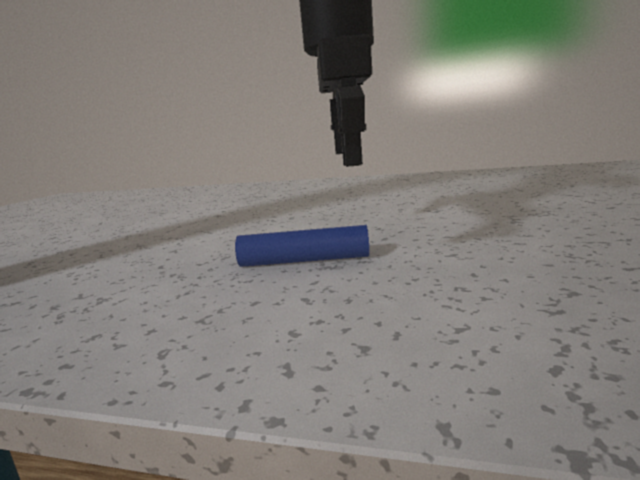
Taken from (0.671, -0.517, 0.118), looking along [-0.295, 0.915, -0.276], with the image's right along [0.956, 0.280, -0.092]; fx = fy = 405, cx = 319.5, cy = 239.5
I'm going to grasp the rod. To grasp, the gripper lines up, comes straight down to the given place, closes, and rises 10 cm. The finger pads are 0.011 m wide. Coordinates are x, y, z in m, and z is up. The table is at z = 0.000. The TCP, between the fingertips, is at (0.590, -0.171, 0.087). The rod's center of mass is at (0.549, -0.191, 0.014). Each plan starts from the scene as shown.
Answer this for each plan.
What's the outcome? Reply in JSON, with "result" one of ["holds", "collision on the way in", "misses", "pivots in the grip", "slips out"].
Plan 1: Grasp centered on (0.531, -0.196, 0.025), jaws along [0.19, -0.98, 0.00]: {"result": "slips out"}
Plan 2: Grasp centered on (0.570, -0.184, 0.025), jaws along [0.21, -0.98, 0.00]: {"result": "slips out"}
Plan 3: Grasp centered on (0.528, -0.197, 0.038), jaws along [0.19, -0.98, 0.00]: {"result": "misses"}
